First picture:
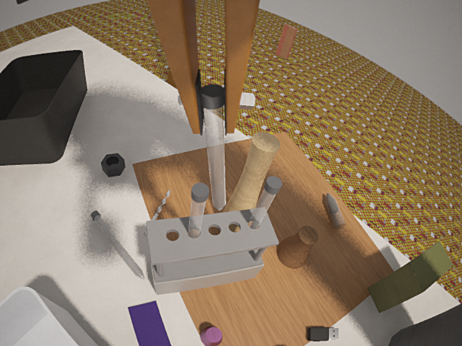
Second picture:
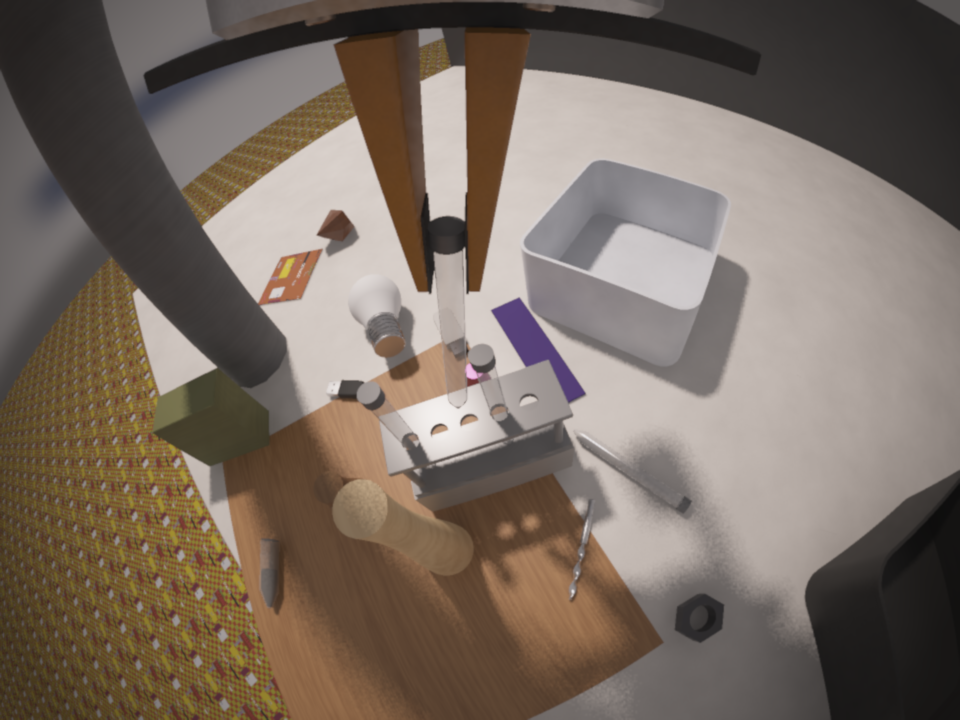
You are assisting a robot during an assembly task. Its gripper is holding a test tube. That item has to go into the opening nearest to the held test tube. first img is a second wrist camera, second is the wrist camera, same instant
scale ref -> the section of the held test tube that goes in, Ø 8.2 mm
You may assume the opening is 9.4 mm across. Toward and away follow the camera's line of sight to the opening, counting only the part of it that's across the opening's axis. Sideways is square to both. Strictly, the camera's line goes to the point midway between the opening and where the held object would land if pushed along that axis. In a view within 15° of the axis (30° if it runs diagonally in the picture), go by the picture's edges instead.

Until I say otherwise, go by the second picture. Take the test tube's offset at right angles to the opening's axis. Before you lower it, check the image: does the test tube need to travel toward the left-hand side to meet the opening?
No
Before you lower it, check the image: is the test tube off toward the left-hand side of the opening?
Yes
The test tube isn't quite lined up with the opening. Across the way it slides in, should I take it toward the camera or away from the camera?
away
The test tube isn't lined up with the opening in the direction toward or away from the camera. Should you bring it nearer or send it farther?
Farther
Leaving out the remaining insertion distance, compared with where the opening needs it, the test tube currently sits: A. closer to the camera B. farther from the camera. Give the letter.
A
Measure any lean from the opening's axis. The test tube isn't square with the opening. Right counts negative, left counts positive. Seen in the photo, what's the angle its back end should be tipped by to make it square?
11°
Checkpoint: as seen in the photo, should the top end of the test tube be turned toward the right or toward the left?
left
